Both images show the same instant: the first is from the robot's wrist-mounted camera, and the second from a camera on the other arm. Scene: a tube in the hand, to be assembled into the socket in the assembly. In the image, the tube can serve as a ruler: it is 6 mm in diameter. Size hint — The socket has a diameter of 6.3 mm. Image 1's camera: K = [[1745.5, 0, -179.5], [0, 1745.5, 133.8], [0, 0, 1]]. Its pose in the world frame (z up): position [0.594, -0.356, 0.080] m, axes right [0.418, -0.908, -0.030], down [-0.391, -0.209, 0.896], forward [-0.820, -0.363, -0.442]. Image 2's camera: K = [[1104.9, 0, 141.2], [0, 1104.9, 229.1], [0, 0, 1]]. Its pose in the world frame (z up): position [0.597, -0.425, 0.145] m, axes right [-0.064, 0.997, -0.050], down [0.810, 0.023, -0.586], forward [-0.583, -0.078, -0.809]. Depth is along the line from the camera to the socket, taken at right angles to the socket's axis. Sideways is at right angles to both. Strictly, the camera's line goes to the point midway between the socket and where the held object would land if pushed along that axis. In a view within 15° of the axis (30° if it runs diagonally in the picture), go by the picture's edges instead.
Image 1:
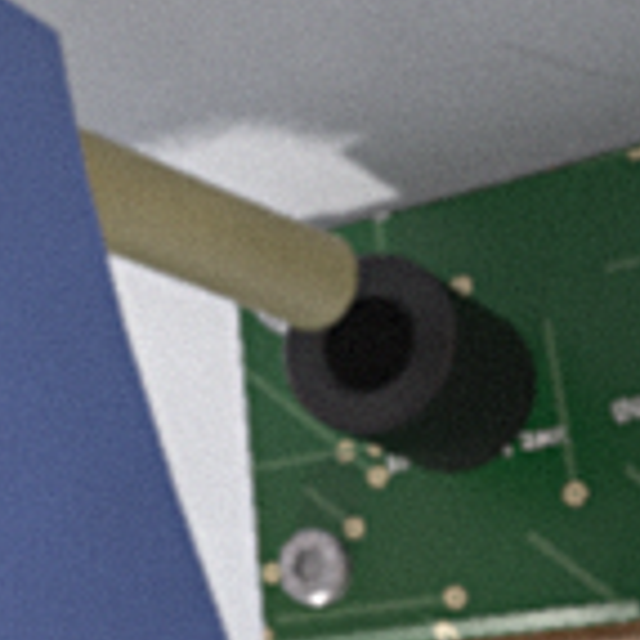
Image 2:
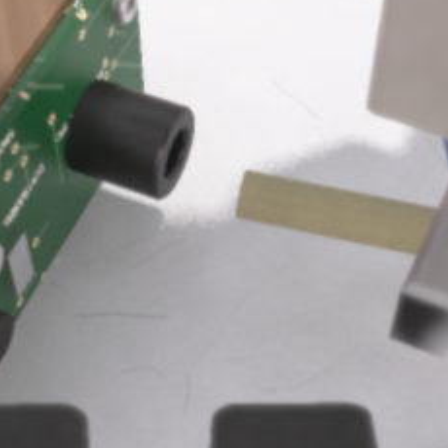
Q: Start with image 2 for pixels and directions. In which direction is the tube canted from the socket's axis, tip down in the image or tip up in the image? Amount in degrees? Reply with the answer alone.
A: Down, 7°
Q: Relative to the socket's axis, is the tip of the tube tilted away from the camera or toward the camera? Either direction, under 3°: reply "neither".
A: Toward
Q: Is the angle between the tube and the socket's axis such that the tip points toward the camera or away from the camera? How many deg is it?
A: Toward, 7°
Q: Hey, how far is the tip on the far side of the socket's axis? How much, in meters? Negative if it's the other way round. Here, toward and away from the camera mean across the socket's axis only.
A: -0.0006
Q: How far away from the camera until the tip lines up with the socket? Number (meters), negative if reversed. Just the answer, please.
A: 0.0006
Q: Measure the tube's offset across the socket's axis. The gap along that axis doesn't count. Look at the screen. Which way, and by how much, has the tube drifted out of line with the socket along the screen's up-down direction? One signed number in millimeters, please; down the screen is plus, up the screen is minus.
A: +2.0 mm
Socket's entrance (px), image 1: x=363, y=340
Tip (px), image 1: x=315, y=281
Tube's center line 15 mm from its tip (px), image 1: x=141, y=210
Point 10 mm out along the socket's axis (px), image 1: x=282, y=297
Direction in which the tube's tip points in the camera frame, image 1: [0.80, 0.31, 0.51]
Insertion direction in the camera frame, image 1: [0.69, 0.34, 0.64]
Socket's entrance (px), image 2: x=176, y=154
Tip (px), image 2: x=241, y=193
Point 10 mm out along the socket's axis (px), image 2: x=252, y=179
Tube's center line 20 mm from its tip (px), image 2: x=409, y=228
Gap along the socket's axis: 0.0093 m
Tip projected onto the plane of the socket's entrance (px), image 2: x=170, y=170
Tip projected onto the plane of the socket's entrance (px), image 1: x=389, y=322
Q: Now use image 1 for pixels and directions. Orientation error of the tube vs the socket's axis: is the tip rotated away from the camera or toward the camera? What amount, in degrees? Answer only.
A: Toward, 8°
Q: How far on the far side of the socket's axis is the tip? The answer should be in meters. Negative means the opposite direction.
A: -0.0010
